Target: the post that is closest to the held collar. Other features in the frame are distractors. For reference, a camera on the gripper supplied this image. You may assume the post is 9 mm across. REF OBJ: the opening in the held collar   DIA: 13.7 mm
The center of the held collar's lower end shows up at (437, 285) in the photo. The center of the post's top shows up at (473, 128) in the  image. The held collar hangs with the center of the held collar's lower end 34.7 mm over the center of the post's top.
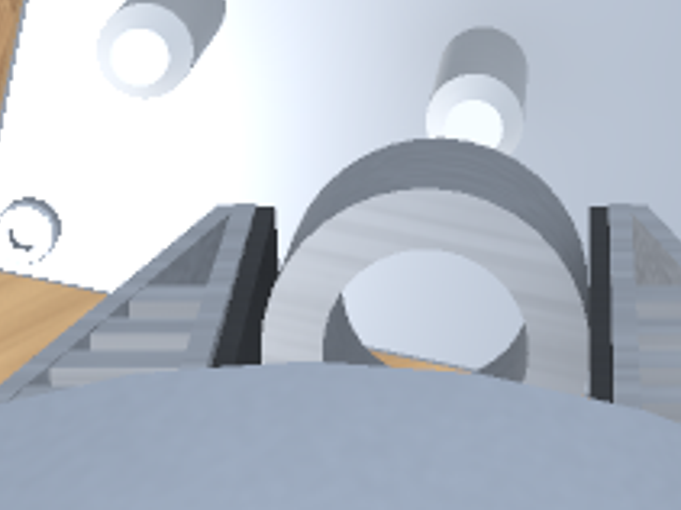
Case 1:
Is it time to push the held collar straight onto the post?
Yes. It's lined up and straight, so push it straight on.

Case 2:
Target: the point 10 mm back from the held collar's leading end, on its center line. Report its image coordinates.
(425, 348)

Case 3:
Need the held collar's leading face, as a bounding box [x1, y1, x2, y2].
[286, 137, 587, 433]

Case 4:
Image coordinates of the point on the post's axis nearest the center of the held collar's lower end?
(446, 288)

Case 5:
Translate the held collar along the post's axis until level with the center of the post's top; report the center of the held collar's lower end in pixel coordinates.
(465, 126)

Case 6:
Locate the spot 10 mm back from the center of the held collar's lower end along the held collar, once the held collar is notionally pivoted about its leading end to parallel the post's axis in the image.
(425, 348)
